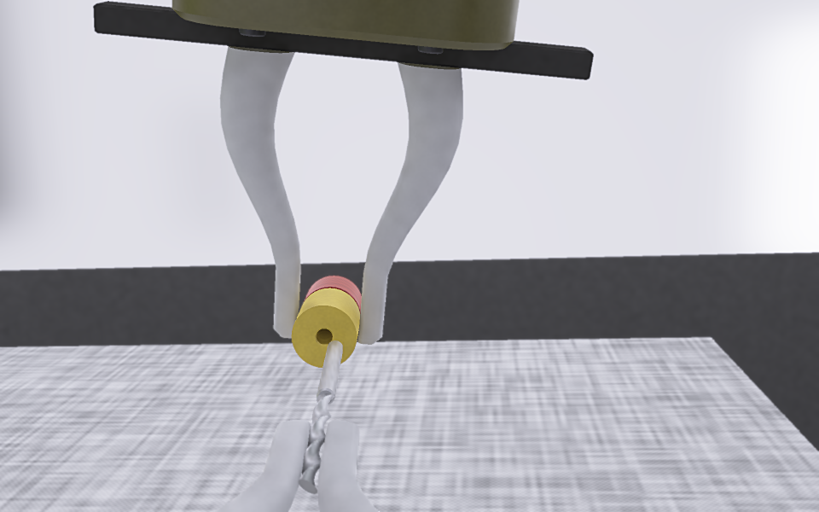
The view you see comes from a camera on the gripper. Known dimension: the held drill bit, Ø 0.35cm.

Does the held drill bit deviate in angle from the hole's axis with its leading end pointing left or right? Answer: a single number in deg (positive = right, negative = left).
-1

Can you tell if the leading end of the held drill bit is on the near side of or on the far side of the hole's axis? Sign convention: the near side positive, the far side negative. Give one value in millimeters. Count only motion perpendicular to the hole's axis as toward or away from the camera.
-0.5

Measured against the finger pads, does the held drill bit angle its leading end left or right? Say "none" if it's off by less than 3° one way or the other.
none

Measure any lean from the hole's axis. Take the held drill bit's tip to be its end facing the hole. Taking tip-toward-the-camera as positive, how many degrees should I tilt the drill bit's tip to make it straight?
-2 degrees

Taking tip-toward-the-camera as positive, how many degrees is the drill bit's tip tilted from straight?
2 degrees
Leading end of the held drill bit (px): (335, 347)
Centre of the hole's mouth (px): (324, 337)
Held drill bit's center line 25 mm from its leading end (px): (326, 393)
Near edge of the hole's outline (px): (326, 329)
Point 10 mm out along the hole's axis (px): (320, 351)
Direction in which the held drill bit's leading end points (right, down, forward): [-0.02, -0.25, 0.97]
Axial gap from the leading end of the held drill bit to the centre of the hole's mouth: 3.6 mm
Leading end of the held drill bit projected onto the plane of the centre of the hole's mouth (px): (336, 342)
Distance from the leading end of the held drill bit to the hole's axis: 3.1 mm
